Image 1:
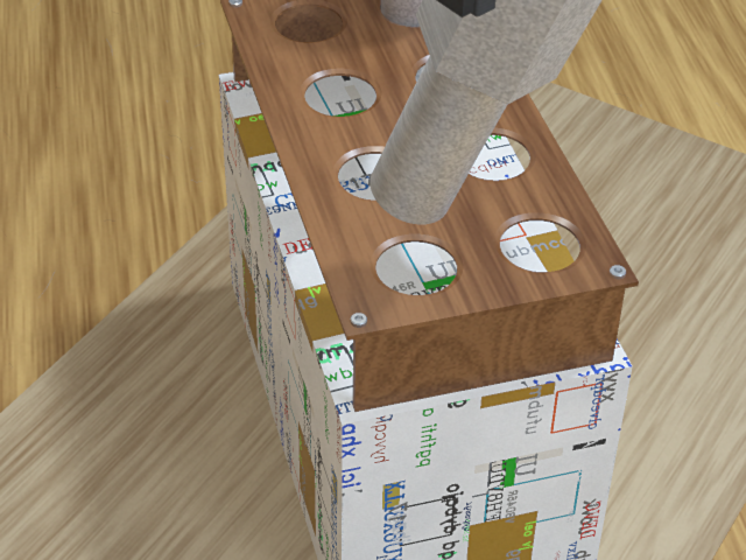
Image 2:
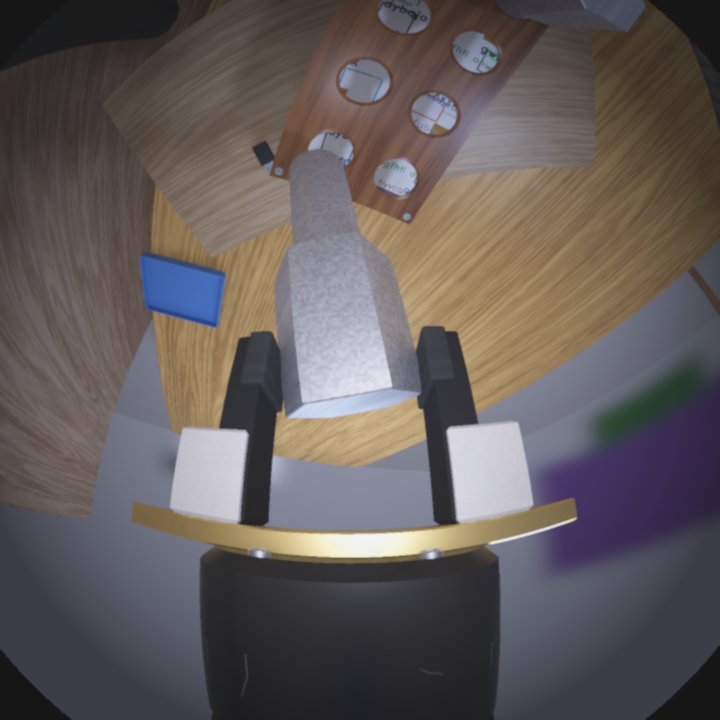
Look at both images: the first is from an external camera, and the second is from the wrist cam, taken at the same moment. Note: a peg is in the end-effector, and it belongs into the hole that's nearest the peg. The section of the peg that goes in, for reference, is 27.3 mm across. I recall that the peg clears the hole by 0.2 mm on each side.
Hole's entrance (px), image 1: [416, 264]
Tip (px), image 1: [410, 191]
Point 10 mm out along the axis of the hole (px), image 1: [417, 242]
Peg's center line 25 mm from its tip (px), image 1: [437, 140]
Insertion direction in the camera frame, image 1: [-0.01, 0.73, 0.68]
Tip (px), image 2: [316, 170]
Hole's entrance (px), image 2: [330, 153]
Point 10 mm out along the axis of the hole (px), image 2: [329, 156]
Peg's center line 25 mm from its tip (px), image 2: [320, 200]
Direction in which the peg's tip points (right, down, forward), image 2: [-0.17, -0.94, 0.29]
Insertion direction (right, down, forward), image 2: [-0.02, -0.82, 0.57]
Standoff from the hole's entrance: 35.4 mm
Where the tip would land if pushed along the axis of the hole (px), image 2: [322, 154]
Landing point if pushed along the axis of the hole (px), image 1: [406, 271]

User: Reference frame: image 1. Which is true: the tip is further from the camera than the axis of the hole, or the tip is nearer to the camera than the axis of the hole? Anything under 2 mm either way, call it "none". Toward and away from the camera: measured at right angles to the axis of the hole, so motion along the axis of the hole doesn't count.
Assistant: Nearer

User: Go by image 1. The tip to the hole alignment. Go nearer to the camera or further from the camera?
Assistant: Further

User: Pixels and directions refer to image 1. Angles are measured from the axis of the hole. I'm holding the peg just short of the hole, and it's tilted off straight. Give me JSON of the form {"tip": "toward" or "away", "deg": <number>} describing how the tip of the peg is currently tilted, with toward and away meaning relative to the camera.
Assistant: {"tip": "away", "deg": 7.0}

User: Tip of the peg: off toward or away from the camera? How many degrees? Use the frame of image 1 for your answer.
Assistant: Away, 7.0°

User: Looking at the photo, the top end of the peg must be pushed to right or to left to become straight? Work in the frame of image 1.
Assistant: left
